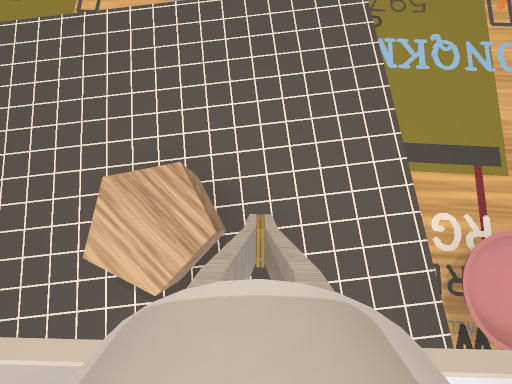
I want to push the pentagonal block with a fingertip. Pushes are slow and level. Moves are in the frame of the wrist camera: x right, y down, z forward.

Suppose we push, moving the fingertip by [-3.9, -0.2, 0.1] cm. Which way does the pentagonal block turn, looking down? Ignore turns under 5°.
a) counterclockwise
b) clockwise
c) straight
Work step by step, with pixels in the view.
The push goes from [260, 230] to [200, 226].
In the view, it goes mostly left.
The center of mass is at [161, 223].
The push's line passes through the center of mass.
Pushing left, through the center of mass, slides it with almost no turn.
Answer: c
